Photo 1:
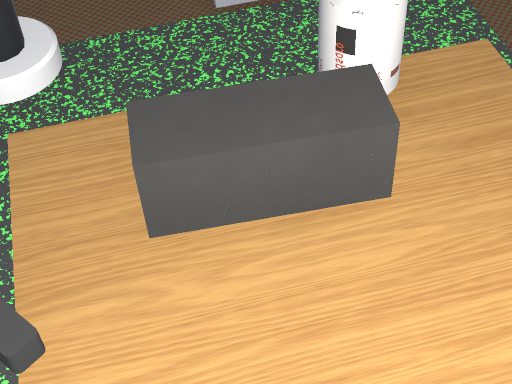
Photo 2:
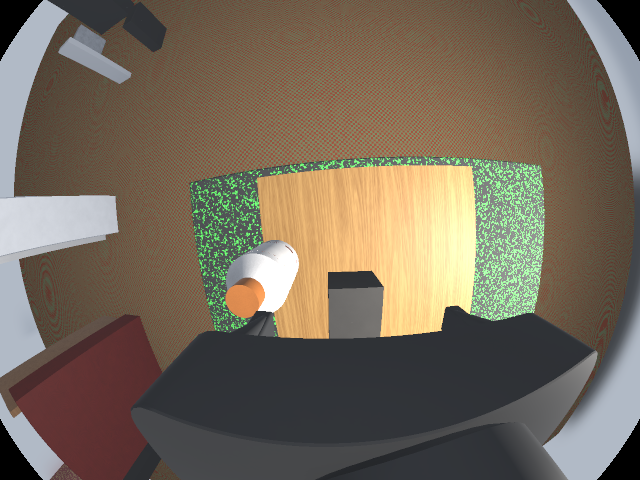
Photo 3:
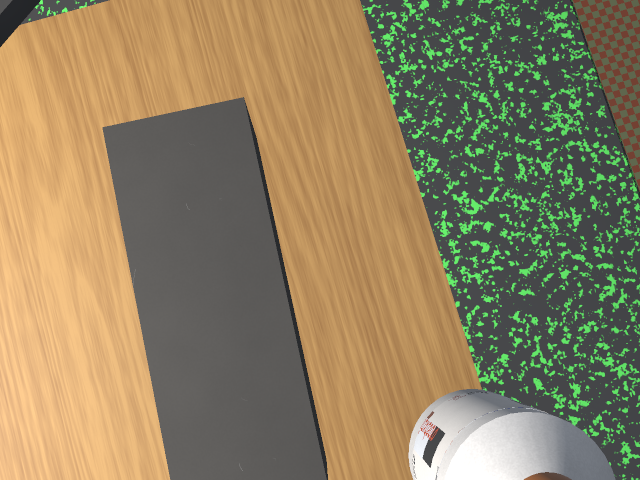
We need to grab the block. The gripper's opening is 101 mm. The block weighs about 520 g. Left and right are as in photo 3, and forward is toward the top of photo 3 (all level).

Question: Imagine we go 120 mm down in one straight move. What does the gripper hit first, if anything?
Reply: The bottle
